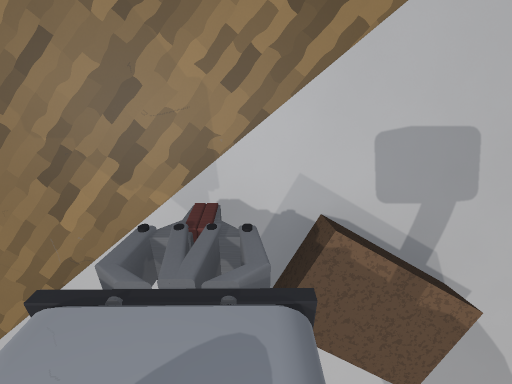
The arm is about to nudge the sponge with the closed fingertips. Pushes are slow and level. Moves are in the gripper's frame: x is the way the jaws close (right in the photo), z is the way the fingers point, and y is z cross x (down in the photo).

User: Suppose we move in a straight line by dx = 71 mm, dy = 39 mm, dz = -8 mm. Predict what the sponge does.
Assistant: It slides along with almost no turn.
